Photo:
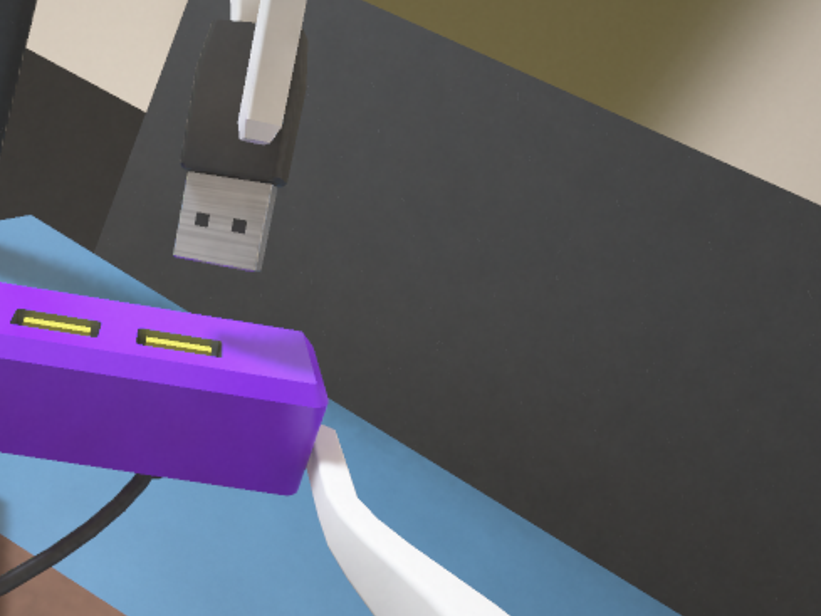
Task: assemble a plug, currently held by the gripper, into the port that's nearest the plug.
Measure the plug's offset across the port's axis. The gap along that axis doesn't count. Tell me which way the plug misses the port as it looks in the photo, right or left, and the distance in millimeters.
Right, 2.9 millimeters

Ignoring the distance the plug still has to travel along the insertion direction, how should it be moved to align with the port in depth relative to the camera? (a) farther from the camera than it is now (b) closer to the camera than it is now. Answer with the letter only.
b

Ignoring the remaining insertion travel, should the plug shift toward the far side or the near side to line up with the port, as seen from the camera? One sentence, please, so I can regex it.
It should shift toward the near side.

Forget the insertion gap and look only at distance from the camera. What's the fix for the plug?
Move it toward the camera.

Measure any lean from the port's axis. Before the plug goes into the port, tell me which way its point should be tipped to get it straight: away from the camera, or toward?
Away
